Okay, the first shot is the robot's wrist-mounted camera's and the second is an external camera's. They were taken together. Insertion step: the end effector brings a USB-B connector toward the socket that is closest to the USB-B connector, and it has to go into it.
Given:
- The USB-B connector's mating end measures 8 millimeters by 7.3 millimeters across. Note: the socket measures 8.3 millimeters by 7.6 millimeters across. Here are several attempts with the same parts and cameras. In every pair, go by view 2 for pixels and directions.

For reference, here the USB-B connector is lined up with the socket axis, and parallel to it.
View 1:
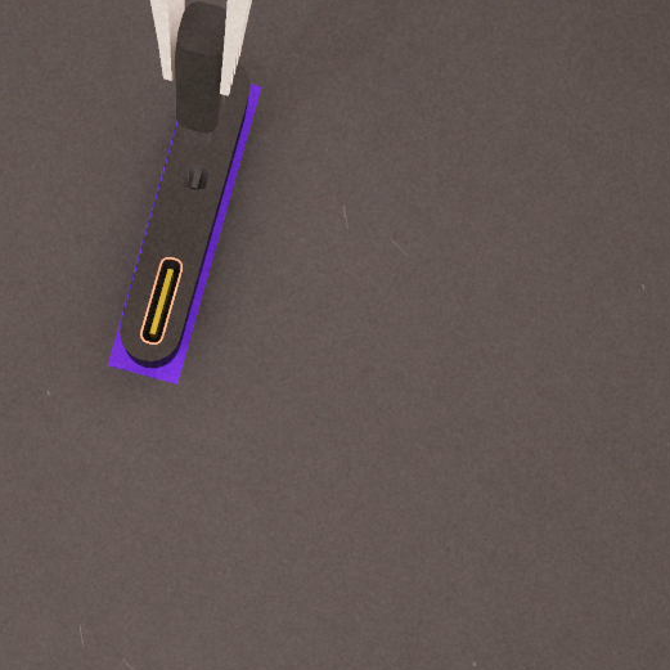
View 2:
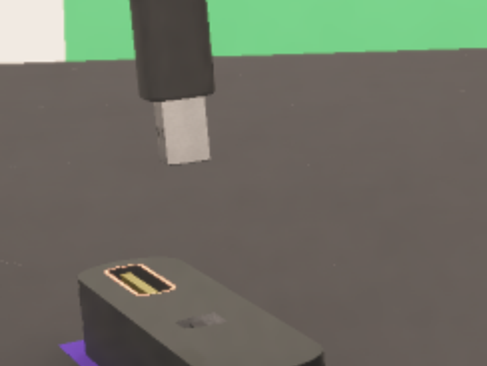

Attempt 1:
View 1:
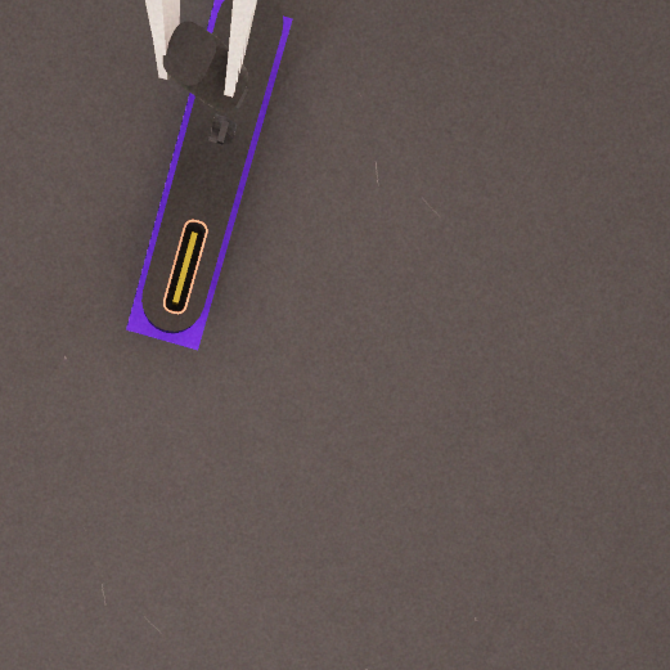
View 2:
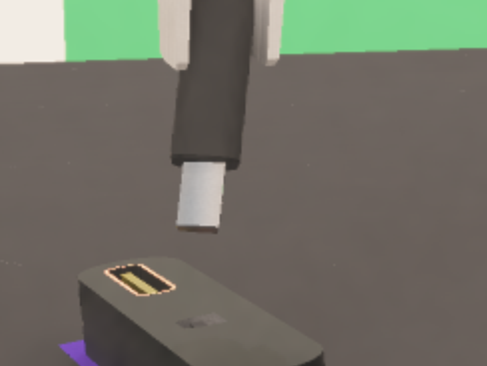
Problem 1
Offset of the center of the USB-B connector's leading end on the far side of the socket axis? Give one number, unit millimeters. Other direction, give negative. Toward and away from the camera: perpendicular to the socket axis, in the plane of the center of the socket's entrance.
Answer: -4.3
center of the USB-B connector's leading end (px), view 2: (197, 229)

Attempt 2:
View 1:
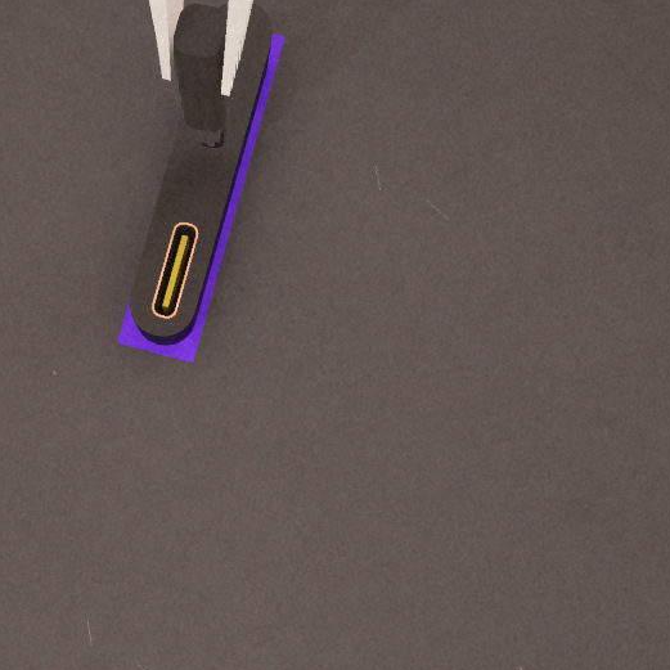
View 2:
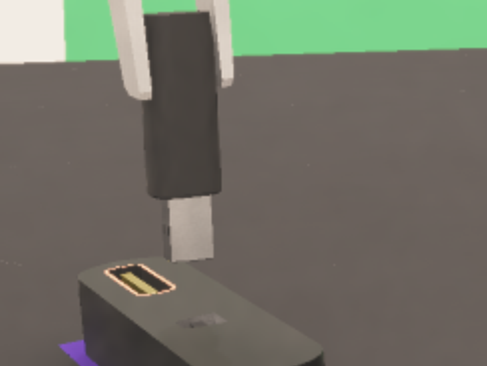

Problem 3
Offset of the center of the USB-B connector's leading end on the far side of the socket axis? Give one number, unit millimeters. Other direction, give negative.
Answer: 4.3
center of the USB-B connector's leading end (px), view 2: (188, 258)

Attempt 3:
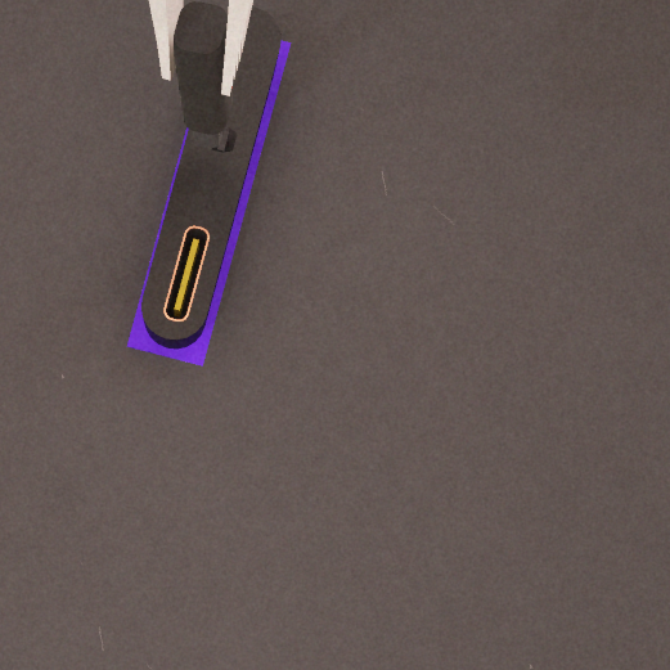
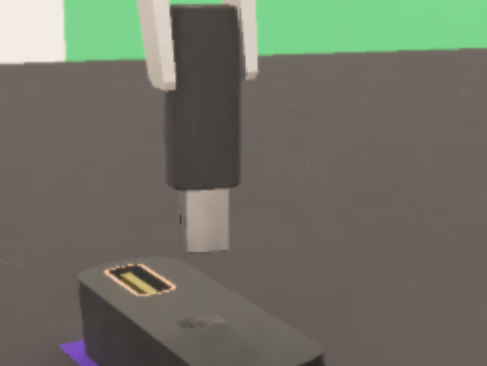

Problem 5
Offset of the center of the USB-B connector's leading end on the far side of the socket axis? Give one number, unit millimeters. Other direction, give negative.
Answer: 6.7
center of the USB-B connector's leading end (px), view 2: (202, 249)

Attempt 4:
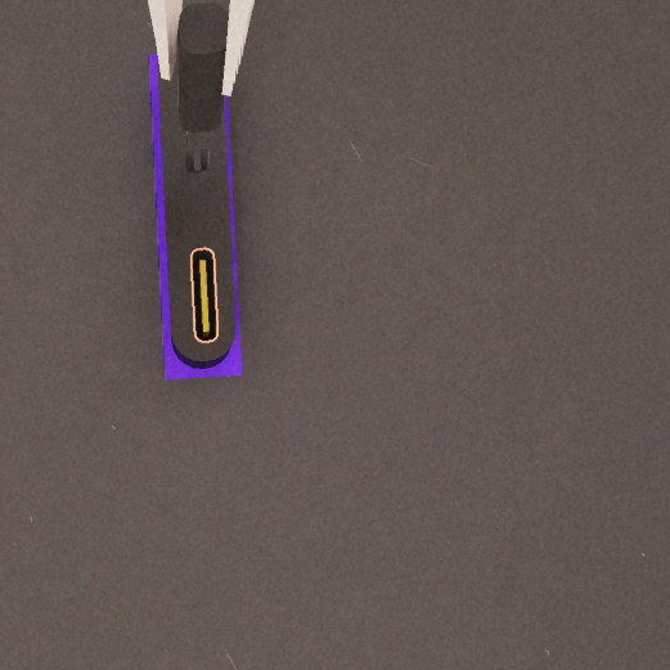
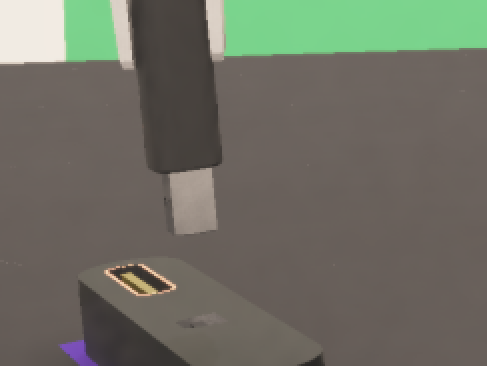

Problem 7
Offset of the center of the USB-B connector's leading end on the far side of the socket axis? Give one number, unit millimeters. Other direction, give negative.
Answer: 0.1
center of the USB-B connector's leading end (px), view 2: (191, 230)

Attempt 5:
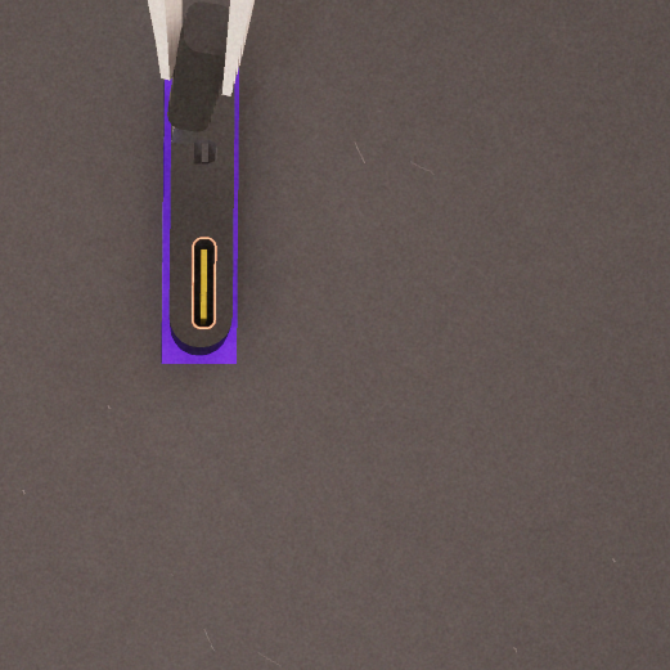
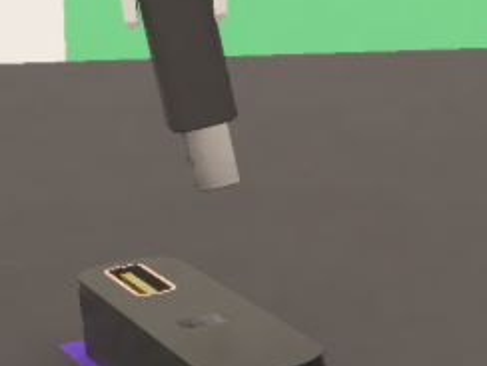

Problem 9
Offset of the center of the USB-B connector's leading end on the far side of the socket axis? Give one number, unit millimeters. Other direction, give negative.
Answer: 7.1
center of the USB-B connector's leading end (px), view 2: (216, 185)
